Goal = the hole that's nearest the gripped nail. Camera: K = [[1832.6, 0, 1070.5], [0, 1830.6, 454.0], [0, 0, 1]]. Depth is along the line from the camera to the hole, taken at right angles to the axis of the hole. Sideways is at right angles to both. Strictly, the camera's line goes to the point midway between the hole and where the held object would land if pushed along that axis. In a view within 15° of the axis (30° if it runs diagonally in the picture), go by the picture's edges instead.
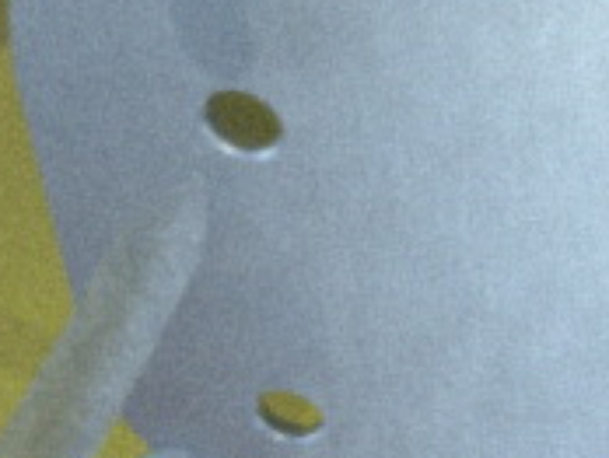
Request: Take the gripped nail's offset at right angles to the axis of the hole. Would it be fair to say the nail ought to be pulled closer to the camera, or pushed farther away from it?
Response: pushed
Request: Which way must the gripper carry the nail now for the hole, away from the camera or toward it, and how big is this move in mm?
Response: Away from the camera, 1 mm.
